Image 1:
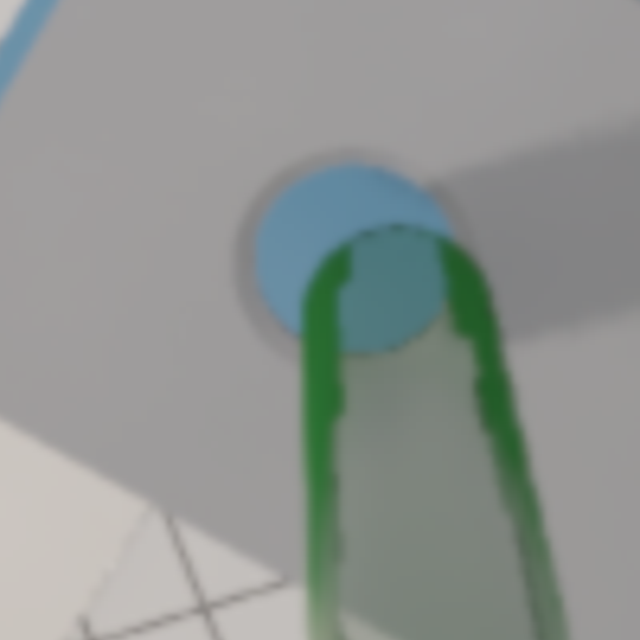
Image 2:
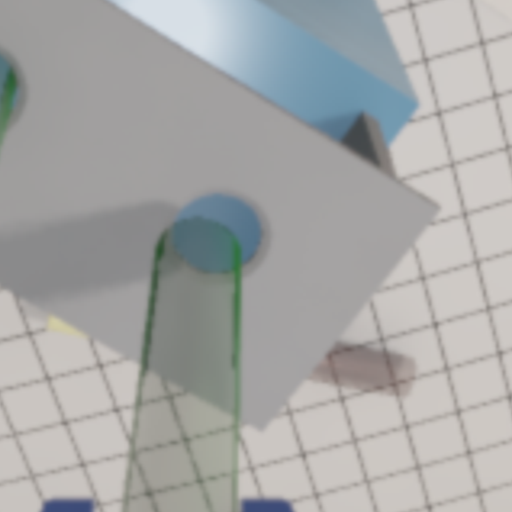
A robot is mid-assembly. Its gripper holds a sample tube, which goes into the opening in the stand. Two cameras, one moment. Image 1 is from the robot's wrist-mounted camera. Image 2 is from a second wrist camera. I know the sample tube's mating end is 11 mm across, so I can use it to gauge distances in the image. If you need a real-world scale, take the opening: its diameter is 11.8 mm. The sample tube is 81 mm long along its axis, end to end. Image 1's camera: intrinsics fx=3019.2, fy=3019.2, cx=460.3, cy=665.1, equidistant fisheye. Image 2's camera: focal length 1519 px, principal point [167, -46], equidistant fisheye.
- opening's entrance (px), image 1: [354, 265]
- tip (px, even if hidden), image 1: [397, 314]
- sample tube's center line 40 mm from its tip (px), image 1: [431, 589]
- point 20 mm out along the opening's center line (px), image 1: [343, 379]
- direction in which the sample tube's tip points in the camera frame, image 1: [-0.06, -0.41, 0.91]
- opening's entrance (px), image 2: [217, 237]
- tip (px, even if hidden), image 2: [198, 253]
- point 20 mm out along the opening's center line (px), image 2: [222, 311]
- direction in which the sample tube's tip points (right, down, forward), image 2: [0.05, -0.28, 0.96]
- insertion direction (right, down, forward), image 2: [0.00, -0.27, 0.96]
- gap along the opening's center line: 6 mm
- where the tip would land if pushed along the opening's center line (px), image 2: [197, 230]
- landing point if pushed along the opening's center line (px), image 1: [399, 280]

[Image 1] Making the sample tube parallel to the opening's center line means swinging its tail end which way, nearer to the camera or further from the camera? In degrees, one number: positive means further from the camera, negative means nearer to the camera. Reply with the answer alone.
1

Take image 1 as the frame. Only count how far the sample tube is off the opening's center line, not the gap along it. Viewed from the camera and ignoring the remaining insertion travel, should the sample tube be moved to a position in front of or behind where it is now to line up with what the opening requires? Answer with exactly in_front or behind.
in_front

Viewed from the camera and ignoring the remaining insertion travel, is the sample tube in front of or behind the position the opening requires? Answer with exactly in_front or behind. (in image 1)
behind

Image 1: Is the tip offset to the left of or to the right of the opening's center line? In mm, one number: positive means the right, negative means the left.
3

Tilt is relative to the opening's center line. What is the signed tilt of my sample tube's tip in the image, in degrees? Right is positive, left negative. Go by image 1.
-3°

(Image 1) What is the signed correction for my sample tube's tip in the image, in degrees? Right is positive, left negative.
3°
